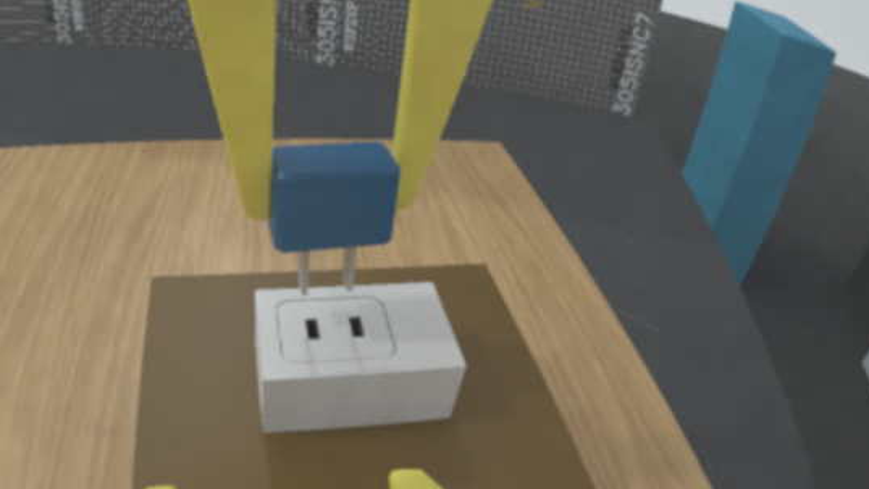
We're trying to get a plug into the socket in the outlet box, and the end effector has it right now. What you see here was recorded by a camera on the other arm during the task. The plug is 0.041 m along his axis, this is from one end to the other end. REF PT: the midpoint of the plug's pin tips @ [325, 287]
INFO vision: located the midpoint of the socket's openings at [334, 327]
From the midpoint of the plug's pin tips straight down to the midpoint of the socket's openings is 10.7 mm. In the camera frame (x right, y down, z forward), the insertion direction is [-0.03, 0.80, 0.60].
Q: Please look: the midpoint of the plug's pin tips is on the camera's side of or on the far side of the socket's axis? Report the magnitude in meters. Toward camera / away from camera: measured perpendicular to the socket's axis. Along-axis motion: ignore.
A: far side, 0.0049 m

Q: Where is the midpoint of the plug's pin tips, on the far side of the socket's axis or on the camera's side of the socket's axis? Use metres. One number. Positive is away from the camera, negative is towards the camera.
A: 0.0049

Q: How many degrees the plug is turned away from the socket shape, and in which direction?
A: 4° counterclockwise

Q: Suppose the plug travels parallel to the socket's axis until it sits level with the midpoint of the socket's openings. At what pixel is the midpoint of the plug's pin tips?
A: [322, 315]

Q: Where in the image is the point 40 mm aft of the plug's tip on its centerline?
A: [333, 159]

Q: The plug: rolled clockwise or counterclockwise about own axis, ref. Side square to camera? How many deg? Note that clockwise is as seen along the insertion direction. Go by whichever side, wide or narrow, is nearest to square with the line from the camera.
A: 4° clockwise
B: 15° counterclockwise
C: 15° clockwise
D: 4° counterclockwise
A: B

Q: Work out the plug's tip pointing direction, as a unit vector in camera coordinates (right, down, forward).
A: [-0.03, 0.81, 0.58]

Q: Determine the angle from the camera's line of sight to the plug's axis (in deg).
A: 51°

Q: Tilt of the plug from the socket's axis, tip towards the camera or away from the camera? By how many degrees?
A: towards, 1°

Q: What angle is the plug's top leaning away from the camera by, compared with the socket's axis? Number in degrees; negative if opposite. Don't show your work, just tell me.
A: 1

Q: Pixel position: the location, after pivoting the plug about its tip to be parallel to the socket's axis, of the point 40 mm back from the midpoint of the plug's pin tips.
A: [334, 161]

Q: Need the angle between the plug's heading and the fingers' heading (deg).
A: 2°

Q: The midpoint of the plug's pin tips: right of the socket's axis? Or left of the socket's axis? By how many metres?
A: left, 0.0037 m

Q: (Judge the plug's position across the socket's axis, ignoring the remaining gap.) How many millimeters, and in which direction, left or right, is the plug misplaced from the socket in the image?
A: 3.7 mm, left
